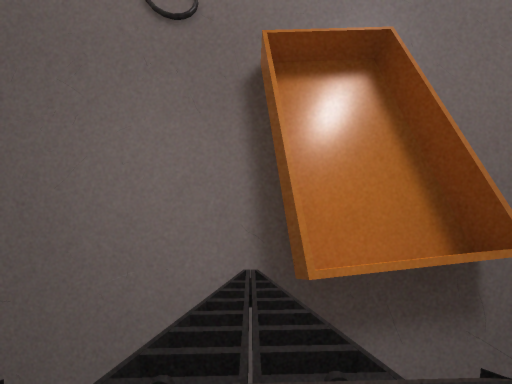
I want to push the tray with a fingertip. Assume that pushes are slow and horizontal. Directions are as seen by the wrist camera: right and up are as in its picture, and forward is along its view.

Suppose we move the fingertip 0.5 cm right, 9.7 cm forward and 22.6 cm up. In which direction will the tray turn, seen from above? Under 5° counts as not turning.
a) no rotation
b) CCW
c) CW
a

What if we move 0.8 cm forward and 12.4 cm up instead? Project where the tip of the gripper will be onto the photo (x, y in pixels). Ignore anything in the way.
(250, 73)
